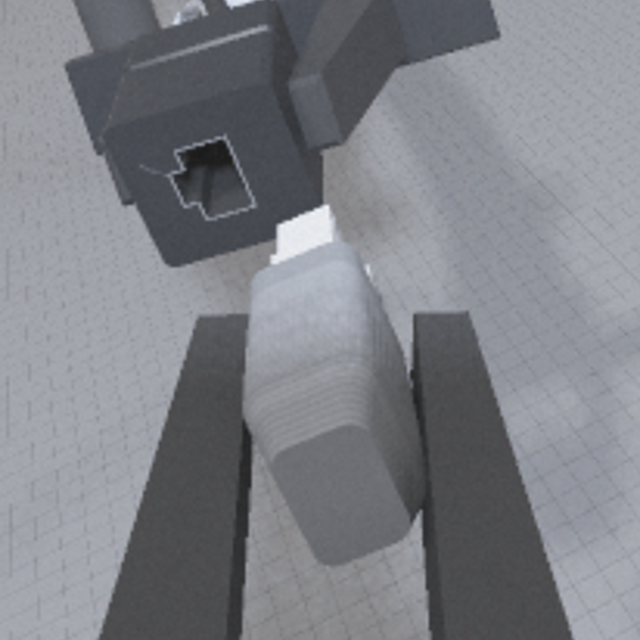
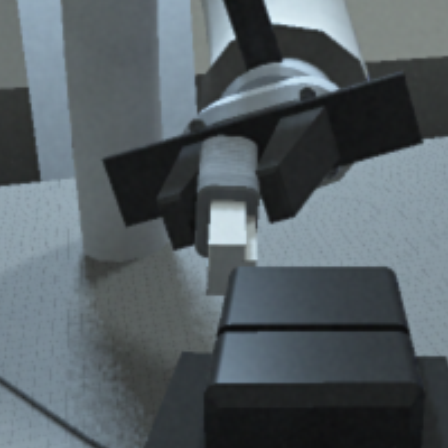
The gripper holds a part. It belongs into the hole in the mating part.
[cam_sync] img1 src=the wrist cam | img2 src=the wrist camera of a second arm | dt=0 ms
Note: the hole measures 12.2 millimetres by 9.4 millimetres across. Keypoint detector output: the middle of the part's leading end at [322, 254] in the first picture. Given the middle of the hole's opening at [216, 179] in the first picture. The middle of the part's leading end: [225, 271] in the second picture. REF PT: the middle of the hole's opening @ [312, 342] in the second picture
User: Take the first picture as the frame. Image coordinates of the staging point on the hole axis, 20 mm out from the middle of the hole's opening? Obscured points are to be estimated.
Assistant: [203, 271]
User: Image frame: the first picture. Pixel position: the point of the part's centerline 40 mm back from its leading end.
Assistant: [340, 481]
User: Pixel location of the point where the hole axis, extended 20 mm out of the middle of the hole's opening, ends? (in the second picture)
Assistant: [311, 279]
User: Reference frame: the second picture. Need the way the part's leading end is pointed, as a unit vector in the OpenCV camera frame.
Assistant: [0.13, 0.46, -0.88]
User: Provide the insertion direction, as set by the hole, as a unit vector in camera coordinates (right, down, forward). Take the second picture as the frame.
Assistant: [0.05, 0.29, -0.96]
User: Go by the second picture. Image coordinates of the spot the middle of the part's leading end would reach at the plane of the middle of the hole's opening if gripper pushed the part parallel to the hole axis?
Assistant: [209, 342]
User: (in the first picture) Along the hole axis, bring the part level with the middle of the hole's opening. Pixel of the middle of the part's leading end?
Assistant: [319, 148]
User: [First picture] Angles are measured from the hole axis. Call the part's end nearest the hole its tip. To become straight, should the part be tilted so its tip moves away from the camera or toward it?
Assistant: It should be tilted so its tip moves toward the camera.
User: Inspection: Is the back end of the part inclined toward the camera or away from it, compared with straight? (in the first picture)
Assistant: The back end is inclined 11° toward the camera.
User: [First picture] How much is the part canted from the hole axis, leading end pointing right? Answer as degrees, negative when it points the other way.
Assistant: -1
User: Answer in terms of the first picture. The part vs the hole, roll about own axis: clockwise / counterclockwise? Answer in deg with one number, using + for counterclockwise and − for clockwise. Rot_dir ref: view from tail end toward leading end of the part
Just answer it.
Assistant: 4
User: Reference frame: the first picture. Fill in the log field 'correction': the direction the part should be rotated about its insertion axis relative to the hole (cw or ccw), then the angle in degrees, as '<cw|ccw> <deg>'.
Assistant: cw 4
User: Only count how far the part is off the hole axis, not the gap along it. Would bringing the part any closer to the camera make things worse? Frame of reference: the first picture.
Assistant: Yes
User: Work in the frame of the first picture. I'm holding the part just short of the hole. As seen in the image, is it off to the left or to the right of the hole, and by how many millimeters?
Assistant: To the right, 14.4 mm
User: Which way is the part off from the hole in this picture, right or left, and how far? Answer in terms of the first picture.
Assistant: Right, 14.4 mm
